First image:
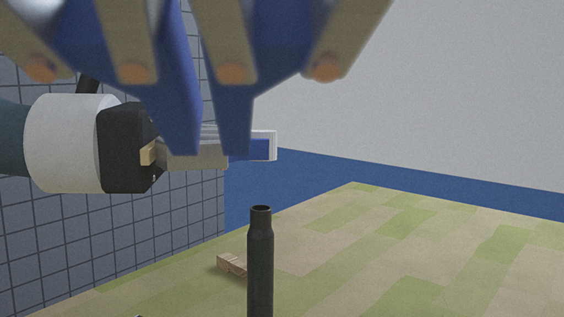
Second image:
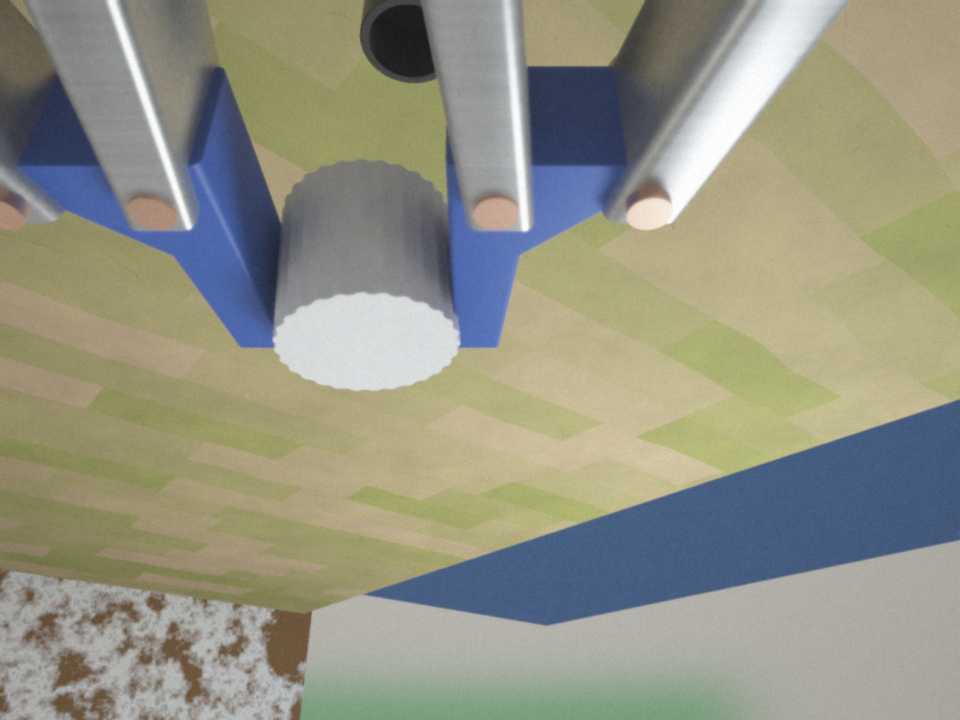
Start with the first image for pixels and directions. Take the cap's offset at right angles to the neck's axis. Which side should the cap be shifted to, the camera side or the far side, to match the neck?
The far side, 4.2 mm.
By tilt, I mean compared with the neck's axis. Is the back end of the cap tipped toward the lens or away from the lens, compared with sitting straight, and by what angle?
Away from the lens, 4.9°
